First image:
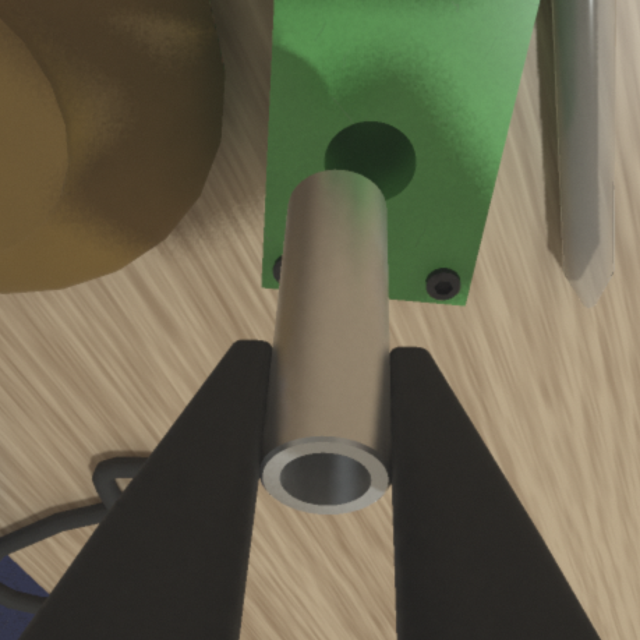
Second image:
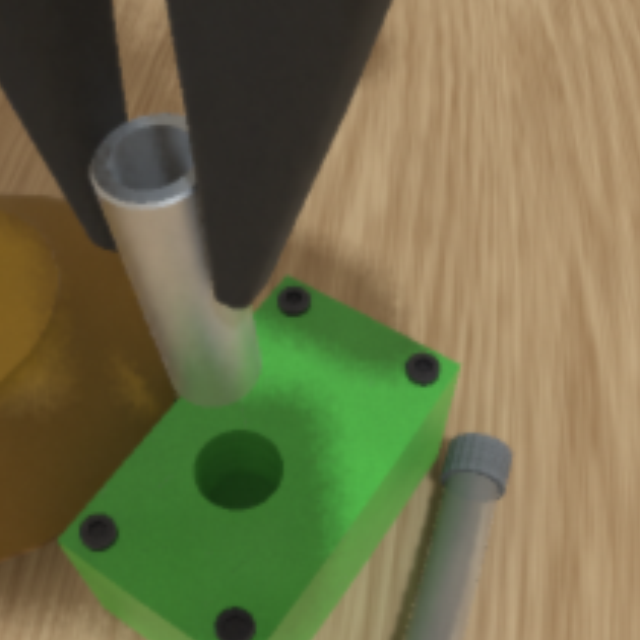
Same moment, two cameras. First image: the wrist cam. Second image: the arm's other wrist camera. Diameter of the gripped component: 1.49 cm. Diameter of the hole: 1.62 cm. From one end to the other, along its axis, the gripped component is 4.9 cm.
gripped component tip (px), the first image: [337, 210]
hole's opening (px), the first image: [370, 163]
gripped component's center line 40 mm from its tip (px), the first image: [328, 419]
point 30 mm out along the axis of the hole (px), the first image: [371, 264]
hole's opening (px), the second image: [238, 469]
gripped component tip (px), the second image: [215, 365]
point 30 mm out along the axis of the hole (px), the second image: [223, 377]
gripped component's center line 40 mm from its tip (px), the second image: [166, 204]
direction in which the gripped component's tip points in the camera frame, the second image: [0.12, 0.48, 0.87]
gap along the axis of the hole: 23.2 mm
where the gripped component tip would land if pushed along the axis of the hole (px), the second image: [227, 435]
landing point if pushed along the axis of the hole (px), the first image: [340, 137]
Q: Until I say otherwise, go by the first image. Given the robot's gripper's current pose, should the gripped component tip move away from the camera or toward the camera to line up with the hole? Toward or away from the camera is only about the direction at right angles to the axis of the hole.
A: away
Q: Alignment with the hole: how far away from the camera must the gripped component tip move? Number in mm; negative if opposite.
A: +4.9
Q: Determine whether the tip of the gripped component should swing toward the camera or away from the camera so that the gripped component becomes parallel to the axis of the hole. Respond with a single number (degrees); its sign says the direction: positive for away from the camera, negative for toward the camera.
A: +5
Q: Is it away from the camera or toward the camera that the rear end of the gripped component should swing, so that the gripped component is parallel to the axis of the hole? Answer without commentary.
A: toward
